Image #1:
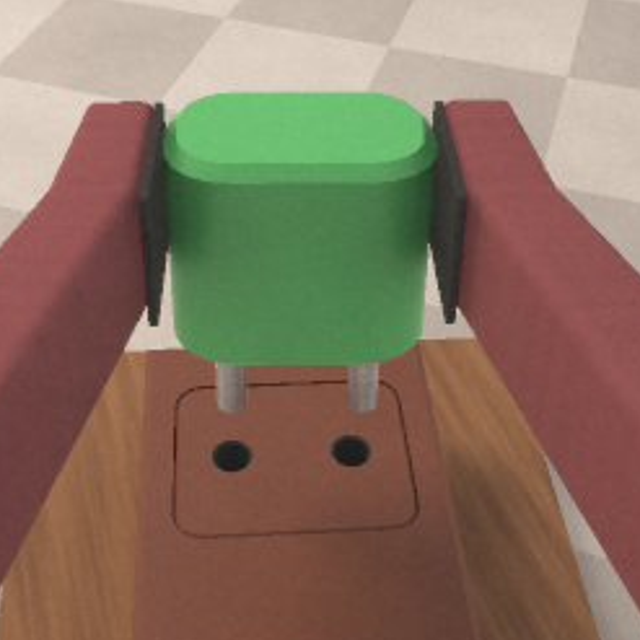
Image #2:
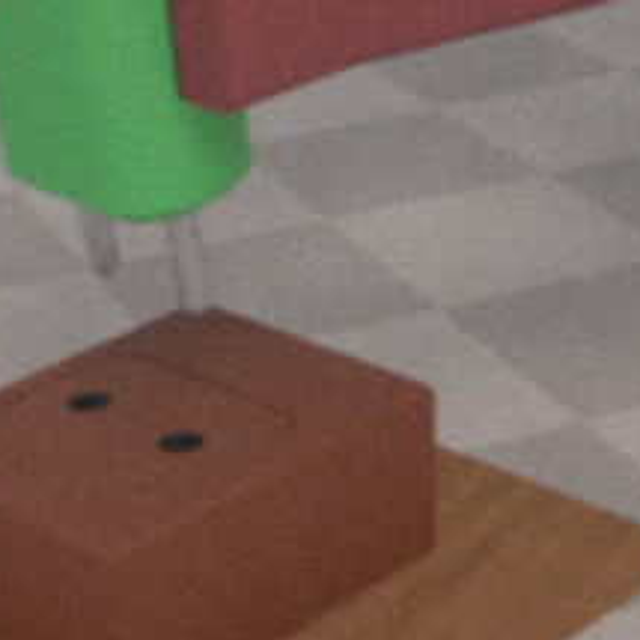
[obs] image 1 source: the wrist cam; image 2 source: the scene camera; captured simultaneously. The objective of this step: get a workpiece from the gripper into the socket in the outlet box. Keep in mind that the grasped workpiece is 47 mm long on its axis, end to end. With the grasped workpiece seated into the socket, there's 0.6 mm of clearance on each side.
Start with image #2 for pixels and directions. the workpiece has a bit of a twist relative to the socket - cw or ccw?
cw
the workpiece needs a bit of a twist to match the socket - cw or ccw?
ccw
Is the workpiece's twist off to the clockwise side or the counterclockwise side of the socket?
clockwise
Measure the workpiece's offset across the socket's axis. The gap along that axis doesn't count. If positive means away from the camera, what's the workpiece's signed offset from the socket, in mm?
+3.6 mm
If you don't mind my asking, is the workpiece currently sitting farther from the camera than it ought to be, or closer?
farther
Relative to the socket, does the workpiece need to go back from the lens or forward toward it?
Forward toward the lens, 3.6 mm.
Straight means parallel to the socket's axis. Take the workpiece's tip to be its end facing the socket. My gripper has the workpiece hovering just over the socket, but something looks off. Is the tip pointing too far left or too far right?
Too far right.
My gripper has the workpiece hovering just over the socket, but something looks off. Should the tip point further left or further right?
Further left.
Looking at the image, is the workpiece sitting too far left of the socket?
No
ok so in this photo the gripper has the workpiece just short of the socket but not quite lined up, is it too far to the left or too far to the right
too far to the right
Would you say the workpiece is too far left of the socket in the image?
No
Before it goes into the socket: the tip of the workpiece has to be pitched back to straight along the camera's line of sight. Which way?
Toward the lens
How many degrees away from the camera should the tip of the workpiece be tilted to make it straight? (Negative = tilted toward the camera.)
-3.4°
